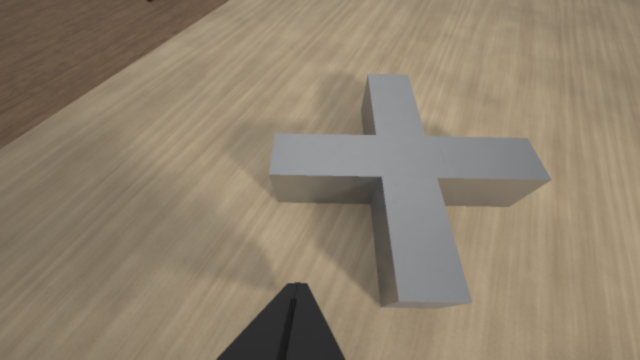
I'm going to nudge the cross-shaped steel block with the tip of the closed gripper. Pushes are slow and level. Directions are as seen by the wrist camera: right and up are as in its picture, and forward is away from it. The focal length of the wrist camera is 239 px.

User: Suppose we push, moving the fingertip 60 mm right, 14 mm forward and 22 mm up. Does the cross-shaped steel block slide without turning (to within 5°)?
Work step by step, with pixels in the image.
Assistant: The push goes from [297, 298] to [416, 242].
In the image, it goes mostly right.
The center of mass is at [396, 171].
The push's line passes below the center of mass.
Pushing right, below the center of mass, turns it counterclockwise.
Answer: No

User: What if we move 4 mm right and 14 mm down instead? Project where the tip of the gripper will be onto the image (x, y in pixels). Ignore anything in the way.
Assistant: [306, 329]

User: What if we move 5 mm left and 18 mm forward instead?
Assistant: [291, 281]

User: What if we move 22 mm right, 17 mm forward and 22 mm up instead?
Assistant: [342, 242]

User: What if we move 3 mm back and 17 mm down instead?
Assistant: [296, 340]
